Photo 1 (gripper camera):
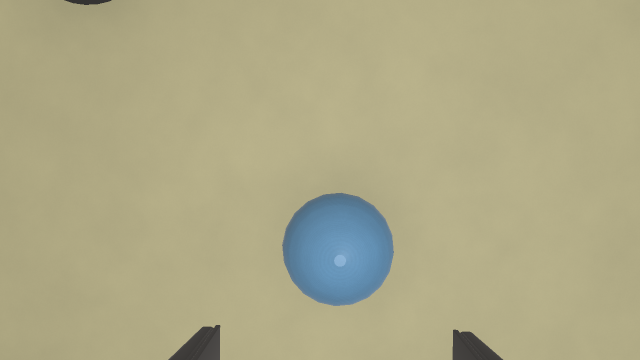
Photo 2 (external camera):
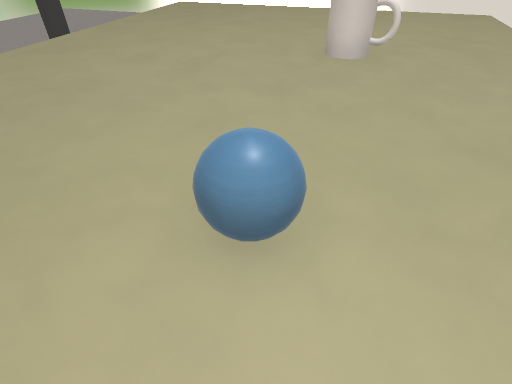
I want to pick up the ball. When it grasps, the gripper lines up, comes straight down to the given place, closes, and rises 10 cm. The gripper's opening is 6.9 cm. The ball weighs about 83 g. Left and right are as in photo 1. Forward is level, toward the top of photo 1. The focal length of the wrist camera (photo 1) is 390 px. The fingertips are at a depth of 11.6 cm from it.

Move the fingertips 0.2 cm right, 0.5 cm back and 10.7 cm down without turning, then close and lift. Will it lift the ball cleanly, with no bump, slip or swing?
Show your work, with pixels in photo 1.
Open fingertips: (273, 269) and (394, 271)
Their height above the table: 3.7 cm
Way in: clear.
The fingers overlap it by 2.6 cm from their tips.
Width at the pads: 6.0 cm
Once gripped, the pads press on it about 15° from head-on.
Weight: about 83 g
Center of mass: (337, 247), 1.2 cm horizontally from the middle of where it's gripped
The pads can hold that.
Answer: Yes
